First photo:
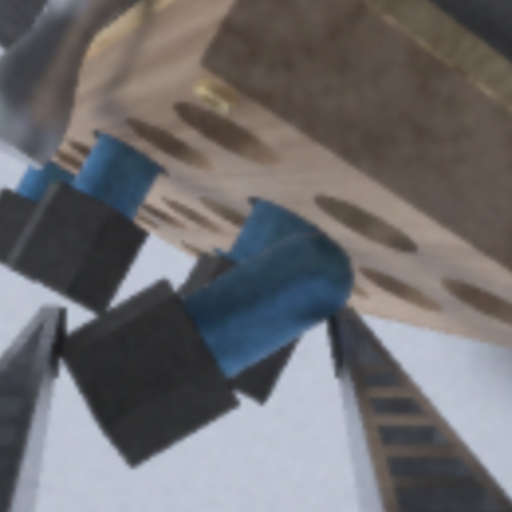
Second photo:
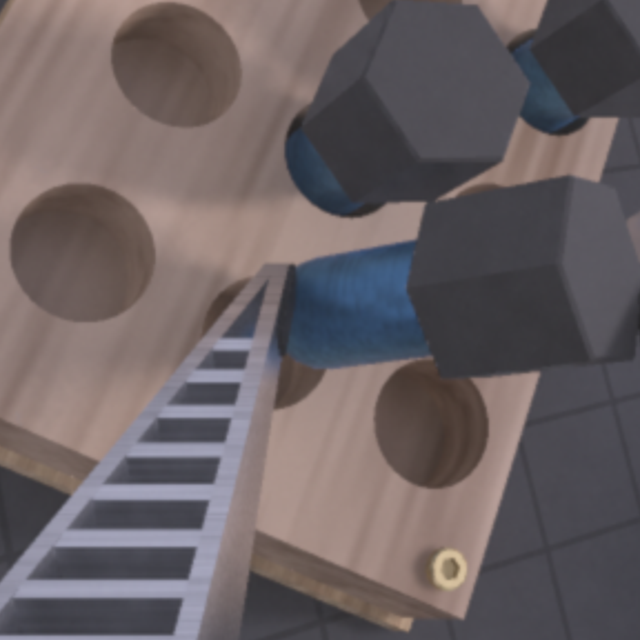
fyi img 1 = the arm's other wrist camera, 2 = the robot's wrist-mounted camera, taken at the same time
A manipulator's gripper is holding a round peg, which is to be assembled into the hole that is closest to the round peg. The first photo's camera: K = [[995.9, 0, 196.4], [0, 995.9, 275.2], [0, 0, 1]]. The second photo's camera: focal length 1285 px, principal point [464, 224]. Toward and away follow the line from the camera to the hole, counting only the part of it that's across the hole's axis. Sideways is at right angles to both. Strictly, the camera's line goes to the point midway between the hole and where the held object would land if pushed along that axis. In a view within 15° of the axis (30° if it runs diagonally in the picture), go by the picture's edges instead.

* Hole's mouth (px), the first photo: [365, 224]
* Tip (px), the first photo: [346, 255]
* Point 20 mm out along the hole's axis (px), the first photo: [309, 328]
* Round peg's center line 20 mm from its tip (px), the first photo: [245, 314]
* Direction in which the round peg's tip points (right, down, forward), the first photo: [0.86, -0.50, 0.03]
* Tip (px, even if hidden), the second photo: [283, 319]
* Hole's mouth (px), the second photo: [267, 341]
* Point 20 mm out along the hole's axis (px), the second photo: [321, 315]
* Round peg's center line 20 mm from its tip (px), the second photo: [402, 301]
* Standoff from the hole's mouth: 0.6 cm
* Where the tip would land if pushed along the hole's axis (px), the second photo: [268, 327]
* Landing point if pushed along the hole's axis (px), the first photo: [362, 226]
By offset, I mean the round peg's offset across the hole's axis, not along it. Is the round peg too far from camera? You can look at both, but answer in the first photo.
Yes
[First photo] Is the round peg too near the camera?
No
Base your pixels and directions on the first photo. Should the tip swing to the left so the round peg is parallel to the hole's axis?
Yes
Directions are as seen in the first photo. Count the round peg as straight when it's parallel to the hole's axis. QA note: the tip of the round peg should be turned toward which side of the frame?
Left
